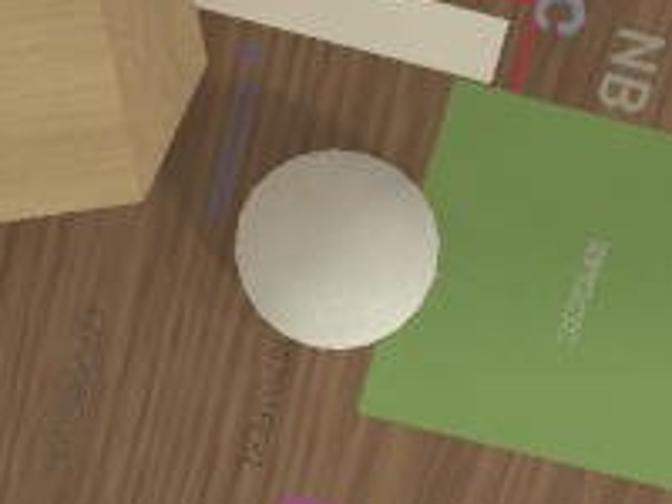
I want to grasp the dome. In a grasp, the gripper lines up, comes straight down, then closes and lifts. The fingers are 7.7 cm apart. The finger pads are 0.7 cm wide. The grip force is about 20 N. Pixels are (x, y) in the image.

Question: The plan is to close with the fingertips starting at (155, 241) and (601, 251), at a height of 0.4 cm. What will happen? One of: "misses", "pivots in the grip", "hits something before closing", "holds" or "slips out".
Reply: holds
